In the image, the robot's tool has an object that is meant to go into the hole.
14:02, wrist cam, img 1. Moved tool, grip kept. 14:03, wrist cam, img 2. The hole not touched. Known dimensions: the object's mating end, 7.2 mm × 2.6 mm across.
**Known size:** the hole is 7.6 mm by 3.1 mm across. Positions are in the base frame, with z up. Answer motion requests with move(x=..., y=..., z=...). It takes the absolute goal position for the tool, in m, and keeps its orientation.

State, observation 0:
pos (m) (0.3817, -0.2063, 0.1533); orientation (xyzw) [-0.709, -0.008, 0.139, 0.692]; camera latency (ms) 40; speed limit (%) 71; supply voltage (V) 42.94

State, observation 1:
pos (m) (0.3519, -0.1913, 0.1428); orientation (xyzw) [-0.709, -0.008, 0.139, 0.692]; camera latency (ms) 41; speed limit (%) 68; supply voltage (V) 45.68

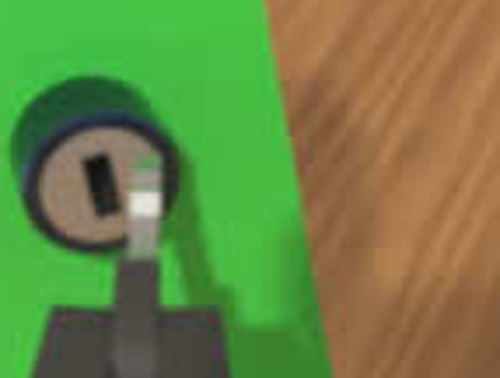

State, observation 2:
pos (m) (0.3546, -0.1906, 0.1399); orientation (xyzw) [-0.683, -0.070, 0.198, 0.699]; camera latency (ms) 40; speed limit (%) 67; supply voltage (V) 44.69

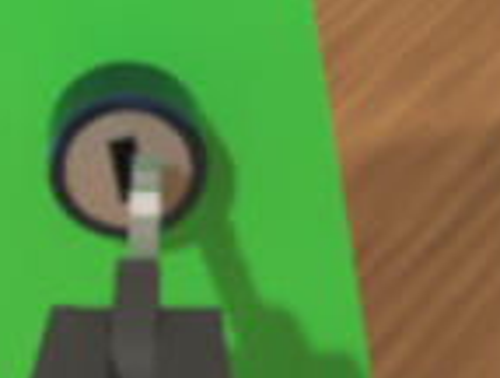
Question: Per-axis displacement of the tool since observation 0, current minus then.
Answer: (-0.0271, 0.0157, -0.0134)
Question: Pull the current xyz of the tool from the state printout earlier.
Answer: (0.3546, -0.1906, 0.1399)
